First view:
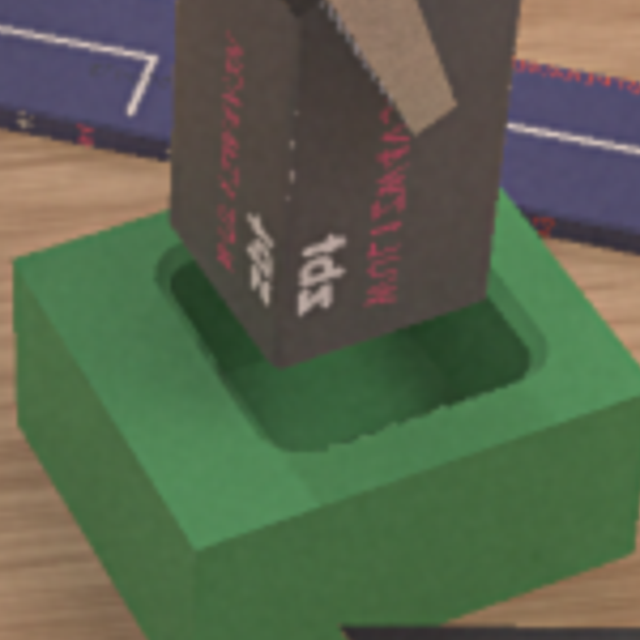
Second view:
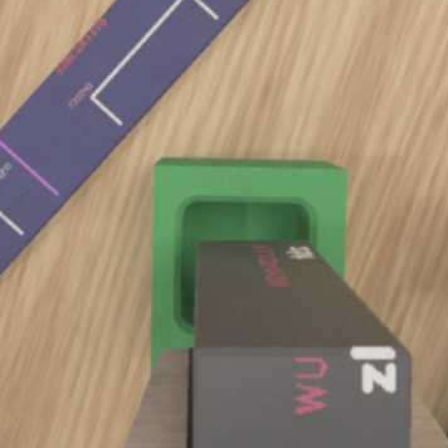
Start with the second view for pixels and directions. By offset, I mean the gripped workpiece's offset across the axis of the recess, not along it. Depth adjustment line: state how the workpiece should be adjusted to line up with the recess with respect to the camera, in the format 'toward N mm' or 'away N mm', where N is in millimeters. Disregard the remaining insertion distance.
toward 4.6 mm
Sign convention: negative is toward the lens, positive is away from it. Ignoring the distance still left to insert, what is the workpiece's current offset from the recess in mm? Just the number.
4.6
